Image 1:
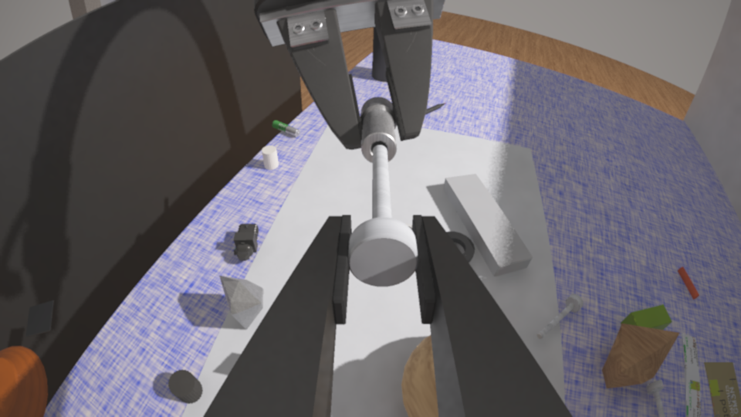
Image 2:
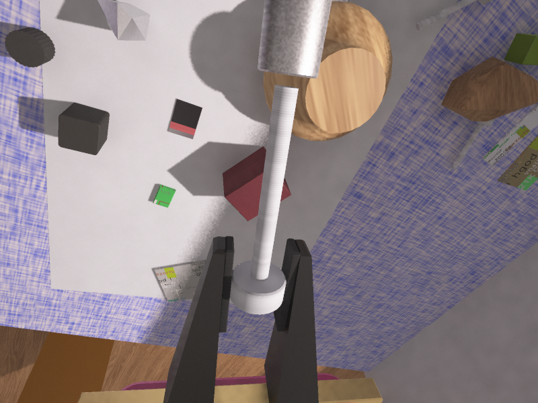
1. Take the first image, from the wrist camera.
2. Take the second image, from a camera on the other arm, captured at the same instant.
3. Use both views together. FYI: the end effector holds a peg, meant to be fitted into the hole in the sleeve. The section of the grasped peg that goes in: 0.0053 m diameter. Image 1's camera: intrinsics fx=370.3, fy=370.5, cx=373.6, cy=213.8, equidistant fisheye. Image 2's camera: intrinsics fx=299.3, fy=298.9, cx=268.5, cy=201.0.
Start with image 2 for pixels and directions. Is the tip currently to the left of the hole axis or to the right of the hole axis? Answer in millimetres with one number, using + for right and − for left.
0.2
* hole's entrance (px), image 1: (379, 149)
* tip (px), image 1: (379, 151)
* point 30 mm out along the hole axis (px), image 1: (380, 191)
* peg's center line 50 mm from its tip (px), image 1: (382, 237)
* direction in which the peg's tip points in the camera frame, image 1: [0.00, -0.57, 0.82]
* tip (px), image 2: (286, 86)
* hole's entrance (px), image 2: (287, 74)
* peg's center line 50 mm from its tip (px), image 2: (259, 269)
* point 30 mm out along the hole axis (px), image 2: (269, 198)
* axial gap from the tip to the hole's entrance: 2.5 mm
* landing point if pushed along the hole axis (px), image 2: (288, 74)
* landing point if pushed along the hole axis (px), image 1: (379, 148)
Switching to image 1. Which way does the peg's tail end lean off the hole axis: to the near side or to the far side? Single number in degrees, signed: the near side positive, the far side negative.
0
